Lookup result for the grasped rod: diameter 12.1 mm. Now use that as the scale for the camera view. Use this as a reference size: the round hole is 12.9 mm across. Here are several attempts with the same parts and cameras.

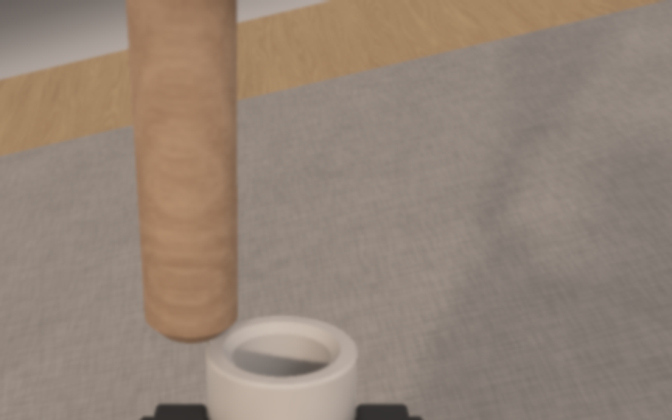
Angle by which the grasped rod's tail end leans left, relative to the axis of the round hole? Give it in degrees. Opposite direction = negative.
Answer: -1
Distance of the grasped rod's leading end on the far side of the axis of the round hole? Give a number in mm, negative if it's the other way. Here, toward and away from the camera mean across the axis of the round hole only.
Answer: 3.8
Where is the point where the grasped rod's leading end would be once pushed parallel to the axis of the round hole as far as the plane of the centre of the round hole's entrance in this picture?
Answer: [192, 336]

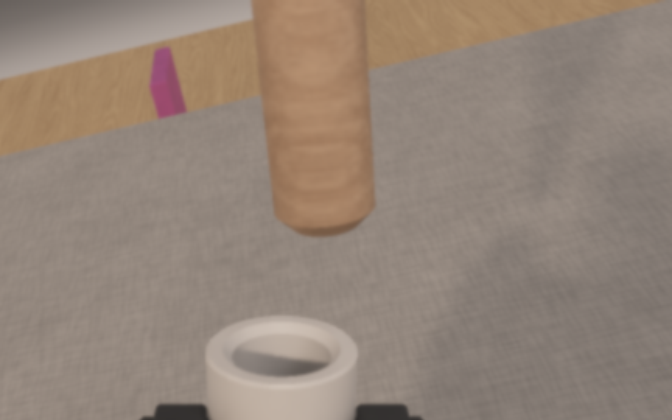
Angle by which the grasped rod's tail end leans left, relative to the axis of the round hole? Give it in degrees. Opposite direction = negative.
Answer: 6
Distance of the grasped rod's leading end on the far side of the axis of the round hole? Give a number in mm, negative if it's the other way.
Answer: -0.4
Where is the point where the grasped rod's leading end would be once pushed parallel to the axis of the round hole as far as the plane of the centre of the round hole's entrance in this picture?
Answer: [322, 349]

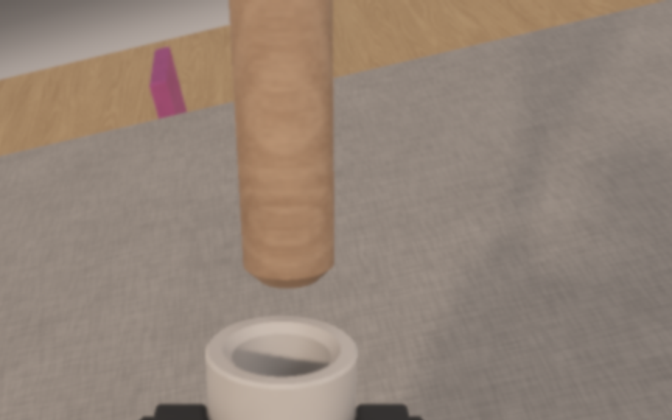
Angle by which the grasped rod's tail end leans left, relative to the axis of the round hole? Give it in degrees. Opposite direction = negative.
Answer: 2
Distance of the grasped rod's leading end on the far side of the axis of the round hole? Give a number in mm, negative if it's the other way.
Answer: 8.7
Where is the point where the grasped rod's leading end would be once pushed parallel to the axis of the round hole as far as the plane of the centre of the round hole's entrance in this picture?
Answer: [289, 318]

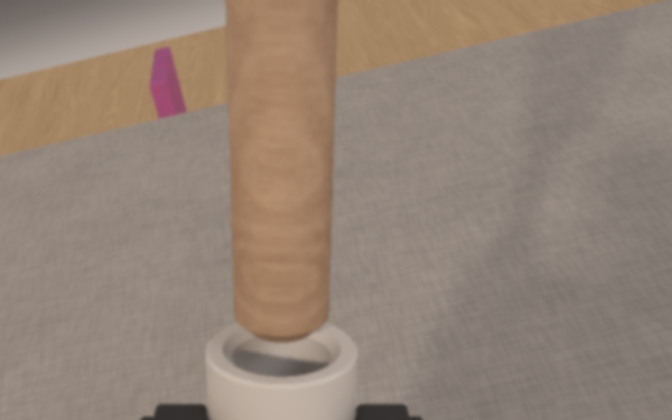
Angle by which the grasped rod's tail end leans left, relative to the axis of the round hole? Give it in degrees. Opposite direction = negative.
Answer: 0
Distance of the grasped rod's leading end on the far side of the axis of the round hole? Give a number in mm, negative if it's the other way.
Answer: 0.0
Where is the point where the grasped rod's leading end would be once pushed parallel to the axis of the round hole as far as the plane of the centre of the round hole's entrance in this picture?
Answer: [281, 348]

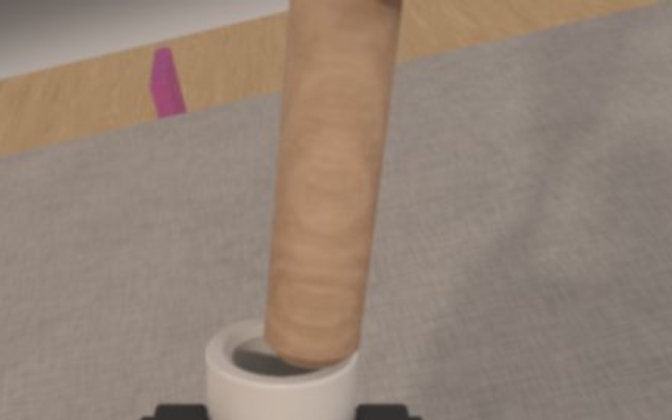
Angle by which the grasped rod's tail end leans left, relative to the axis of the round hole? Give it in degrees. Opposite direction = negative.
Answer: -5
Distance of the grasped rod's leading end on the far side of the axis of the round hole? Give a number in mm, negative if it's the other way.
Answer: -2.9
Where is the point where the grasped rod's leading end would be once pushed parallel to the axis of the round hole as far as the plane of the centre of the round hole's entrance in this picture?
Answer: [309, 359]

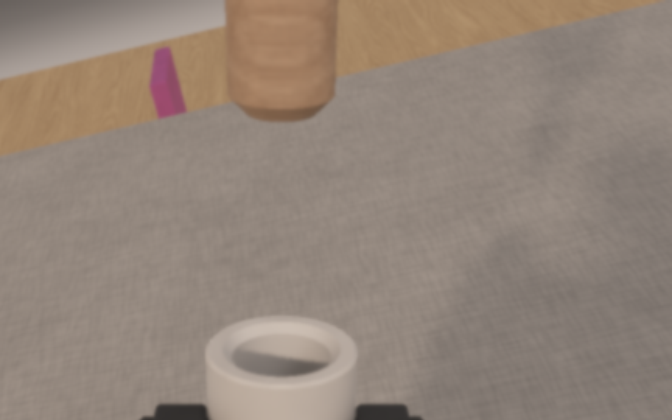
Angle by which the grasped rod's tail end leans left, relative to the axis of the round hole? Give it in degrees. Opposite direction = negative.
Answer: 0
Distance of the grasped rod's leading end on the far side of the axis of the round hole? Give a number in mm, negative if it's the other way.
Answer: -0.1
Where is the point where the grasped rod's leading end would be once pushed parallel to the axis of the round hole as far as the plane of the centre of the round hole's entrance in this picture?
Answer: [281, 348]

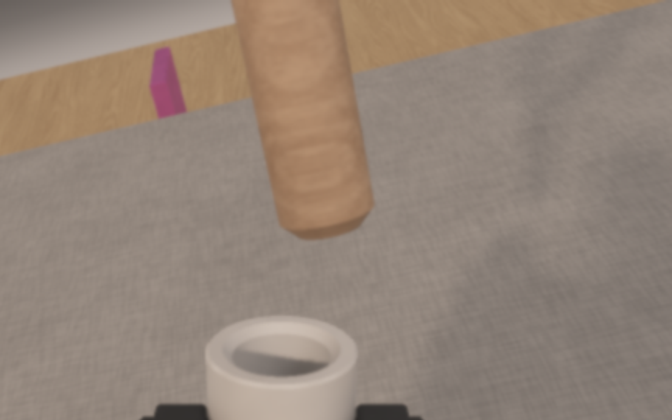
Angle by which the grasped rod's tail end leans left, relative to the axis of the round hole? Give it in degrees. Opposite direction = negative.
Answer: 12
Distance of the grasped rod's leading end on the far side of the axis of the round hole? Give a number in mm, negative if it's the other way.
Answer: 4.5
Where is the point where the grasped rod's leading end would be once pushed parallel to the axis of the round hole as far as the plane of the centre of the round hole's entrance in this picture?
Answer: [326, 332]

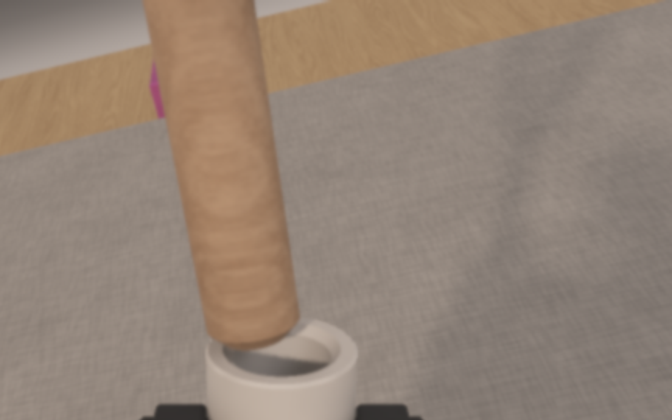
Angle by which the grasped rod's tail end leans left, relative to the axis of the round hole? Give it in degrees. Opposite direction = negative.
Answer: 8
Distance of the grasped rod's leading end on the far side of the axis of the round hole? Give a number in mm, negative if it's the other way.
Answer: 0.1
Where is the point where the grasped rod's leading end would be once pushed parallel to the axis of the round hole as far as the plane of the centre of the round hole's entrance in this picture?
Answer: [255, 347]
